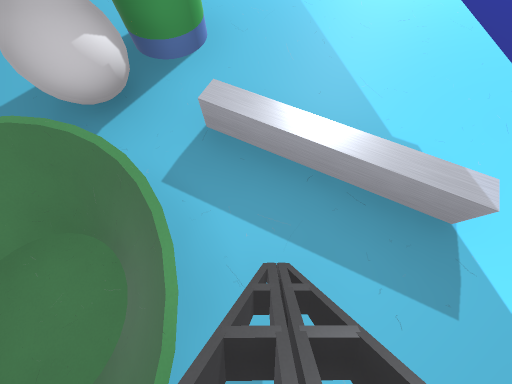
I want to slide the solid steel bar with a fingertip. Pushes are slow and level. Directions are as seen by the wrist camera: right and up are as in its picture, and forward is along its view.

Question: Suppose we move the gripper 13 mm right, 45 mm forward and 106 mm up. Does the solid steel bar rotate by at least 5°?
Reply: Yes
